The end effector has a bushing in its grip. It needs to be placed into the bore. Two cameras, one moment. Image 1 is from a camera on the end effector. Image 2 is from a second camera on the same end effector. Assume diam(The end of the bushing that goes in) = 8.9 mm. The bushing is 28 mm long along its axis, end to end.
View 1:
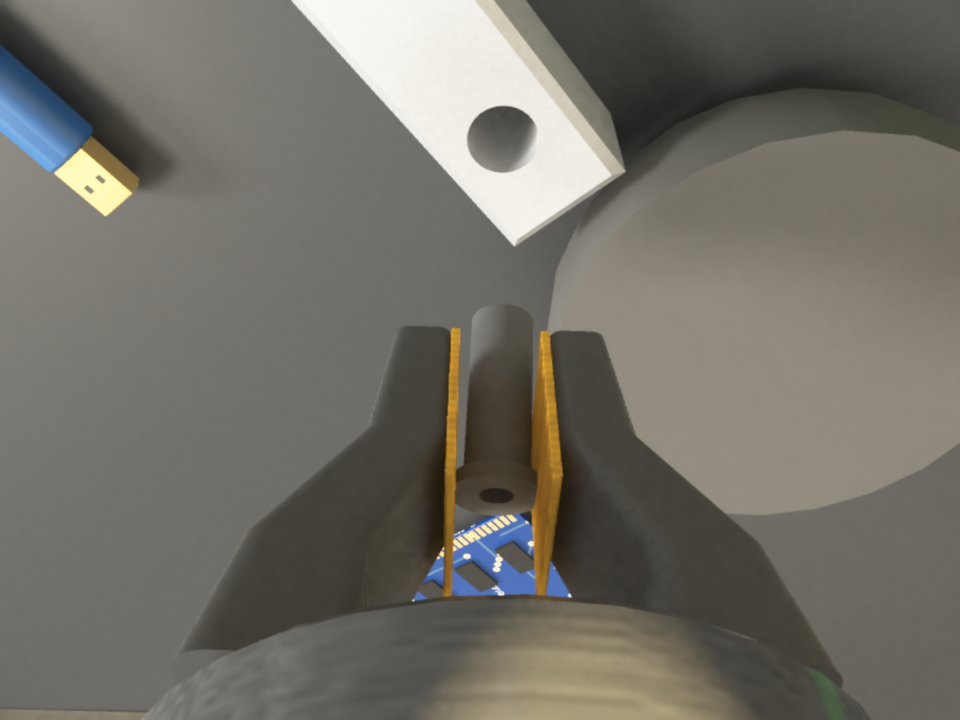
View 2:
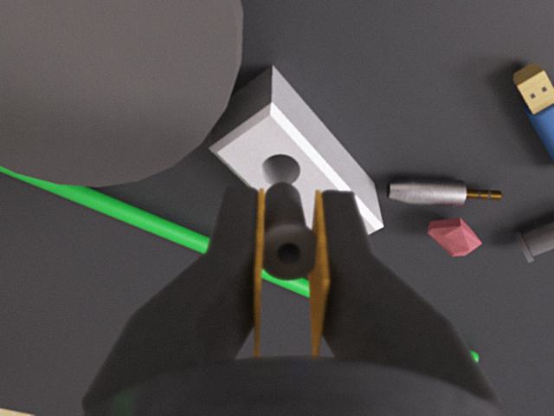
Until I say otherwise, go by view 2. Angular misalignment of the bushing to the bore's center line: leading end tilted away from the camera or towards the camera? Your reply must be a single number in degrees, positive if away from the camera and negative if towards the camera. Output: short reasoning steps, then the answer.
If it were straight, the bushing would be seen about 38° from end-on
It's seen about 22° from end-on
Its rear end leans 38 - 22 = 16° towards the camera, so its leading end points away from the camera
=> 16
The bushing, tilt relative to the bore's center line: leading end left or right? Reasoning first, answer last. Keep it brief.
Leading end at [282, 199]
20 mm back along its center line: [286, 236]
If it were straight, that would be at [282, 259]
The difference has a component of 4.2 px right
At about 4.89 px/mm, that's 4.2 / 4.89 = 0.9 mm
Its rear end leans asin(0.9 / 20) = 3° that way, so its leading end points left
=> Left
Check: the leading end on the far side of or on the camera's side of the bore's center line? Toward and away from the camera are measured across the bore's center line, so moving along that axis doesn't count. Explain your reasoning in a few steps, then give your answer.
View 2: leading end at [282, 199], bore at [280, 170]
View 1: leading end at [502, 322], bore at [502, 140]
Let g be the gap along the axis, d the offset away from view 2's camera, and s the offset to the right in view 2
s ≈ 0.4 mm
In view 2 it looks 6.8 mm out along the axis: 0.58 g + 0.82 d = 6.8
In view 1 it looks 25.6 mm out along the axis: 0.43 g - 0.9 d - 0.04 s = 25.6
Solving: g = 31.0 mm, d = -13.6 mm
=> Camera's side
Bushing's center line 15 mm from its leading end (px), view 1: [499, 411]
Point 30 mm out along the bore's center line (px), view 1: [506, 236]
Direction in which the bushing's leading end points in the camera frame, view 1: [0.04, -0.82, 0.56]
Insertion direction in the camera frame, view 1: [0.00, -0.63, 0.78]
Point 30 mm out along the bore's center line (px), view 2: [280, 239]
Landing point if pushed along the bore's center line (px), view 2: [281, 130]
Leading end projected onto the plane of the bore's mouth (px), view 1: [499, 214]
